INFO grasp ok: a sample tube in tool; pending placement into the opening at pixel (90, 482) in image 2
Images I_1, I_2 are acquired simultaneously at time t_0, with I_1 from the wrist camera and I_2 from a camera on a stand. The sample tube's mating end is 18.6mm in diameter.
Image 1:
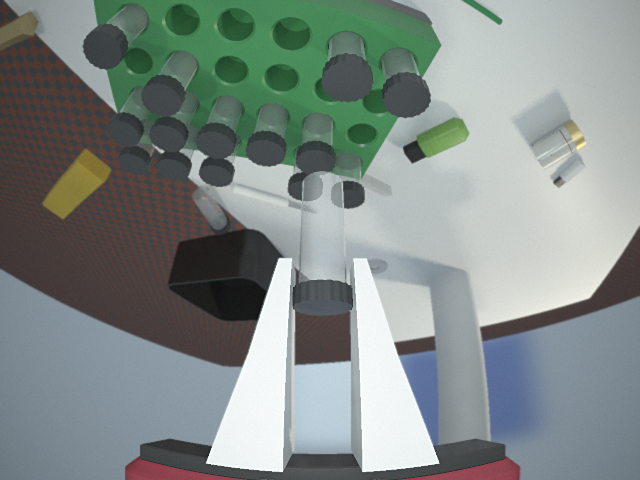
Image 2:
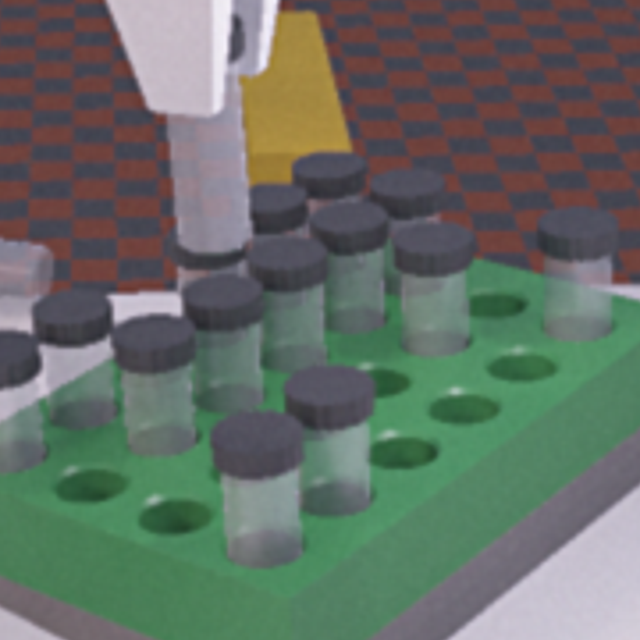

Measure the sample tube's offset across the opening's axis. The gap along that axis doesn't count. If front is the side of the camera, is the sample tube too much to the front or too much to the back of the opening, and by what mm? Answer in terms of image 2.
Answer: Too much to the back, 5.9 mm.
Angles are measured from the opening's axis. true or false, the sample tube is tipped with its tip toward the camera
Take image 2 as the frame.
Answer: false
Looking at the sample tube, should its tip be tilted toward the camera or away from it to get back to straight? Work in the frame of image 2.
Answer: toward
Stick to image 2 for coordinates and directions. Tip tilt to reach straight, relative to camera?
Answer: 2° toward the camera.
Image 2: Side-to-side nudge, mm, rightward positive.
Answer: -38.5 mm
